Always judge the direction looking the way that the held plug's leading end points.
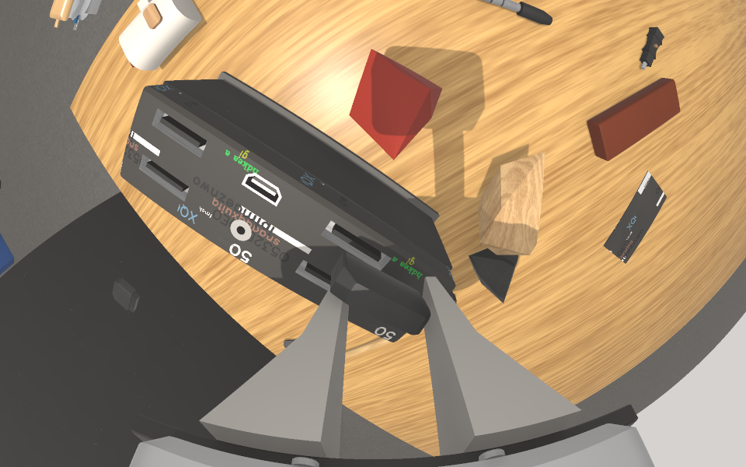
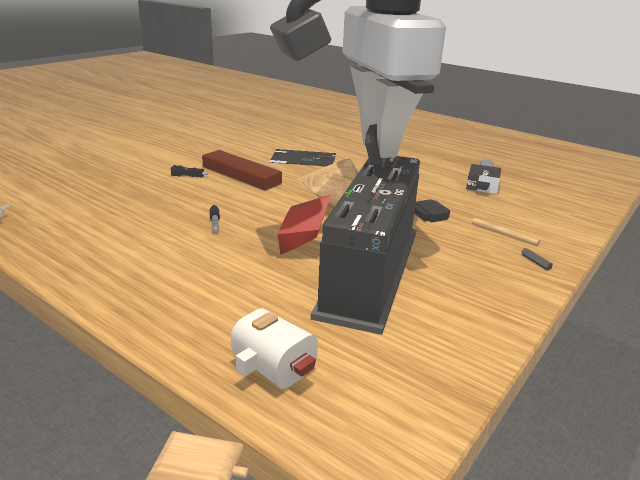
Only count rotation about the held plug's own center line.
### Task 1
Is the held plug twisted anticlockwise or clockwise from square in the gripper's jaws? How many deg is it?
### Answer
Clockwise, 31 degrees

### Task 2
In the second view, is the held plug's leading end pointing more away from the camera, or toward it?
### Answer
Away

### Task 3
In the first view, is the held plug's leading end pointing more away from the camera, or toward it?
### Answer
Away

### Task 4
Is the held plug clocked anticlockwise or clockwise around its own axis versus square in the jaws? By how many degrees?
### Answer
Clockwise, 31 degrees
